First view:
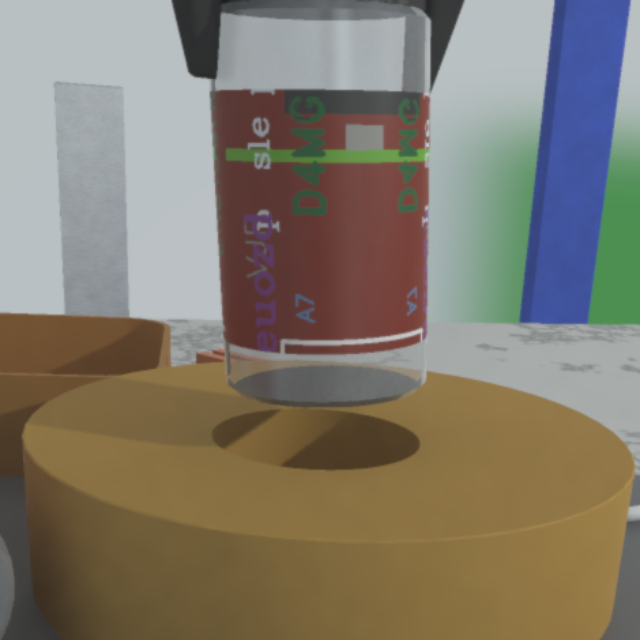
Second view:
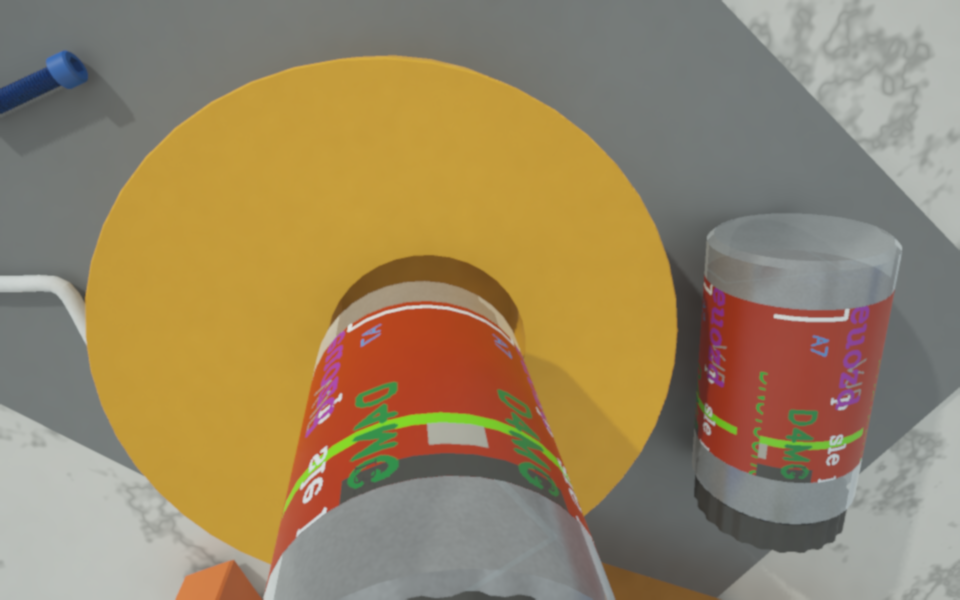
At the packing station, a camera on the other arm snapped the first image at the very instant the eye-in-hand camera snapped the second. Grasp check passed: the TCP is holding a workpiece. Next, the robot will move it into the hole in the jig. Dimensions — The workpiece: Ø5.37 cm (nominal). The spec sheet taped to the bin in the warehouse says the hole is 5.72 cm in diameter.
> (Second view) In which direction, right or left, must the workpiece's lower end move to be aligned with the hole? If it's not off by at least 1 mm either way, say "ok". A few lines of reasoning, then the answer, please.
Leading end at (420, 371), hole at (427, 349)
Gap along the axis ≈ 14.7 mm
Pushed straight in, it lands at (420, 346)
Its miss has a component of 6.9 px left
Scale that way ≈ 3.48 px/mm
Offset = 6.9 / 3.48 = 2.0 mm
=> Right
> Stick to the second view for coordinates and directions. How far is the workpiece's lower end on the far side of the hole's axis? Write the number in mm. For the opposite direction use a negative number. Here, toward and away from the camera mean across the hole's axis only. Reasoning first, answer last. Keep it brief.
The second view: leading end at (420, 371), hole at (427, 349)
The first view: leading end at (326, 384), hole at (316, 436)
Let g be the gap along the axis, d the offset away from the second view's camera, and s the offset to the right in the second view
s ≈ -2.0 mm
In the second view it looks 5.8 mm out along the axis: 0.45 g + 0.89 d + 0.01 s = 5.8
In the first view it looks 14.1 mm out along the axis: 0.96 g + 0.25 d - 0.14 s = 14.1
Solving: g = 14.6 mm, d = -0.9 mm
=> -0.9
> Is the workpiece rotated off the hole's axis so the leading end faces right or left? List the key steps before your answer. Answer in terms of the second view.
Leading end at (420, 371)
50 mm back along its center line: (430, 505)
If it were straight, that would be at (417, 497)
The difference has a component of 12.9 px right
At about 5.22 px/mm, that's 12.9 / 5.22 = 2.5 mm
Its tail end leans asin(2.5 / 50) = 3° that way, so its leading end points left
=> Left
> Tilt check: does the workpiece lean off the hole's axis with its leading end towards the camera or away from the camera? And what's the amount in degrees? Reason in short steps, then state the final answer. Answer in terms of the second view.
If it were straight, the workpiece would be seen about 29° from end-on
It's seen about 31° from end-on
Its tail end leans 31 - 29 = 2° away from the camera, so its leading end points towards the camera
=> 2° towards
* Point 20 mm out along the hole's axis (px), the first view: (319, 365)
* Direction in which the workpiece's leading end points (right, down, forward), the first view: [-0.01, 0.93, 0.36]
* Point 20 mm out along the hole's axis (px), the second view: (427, 384)
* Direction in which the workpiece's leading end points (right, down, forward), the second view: [-0.13, -0.41, 0.90]
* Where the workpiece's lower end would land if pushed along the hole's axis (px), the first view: (324, 436)
